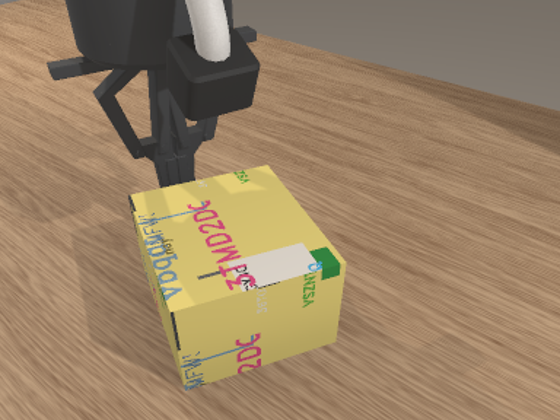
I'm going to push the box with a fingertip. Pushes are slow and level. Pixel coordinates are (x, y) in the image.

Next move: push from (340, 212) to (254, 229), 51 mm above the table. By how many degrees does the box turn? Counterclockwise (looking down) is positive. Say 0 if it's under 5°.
0
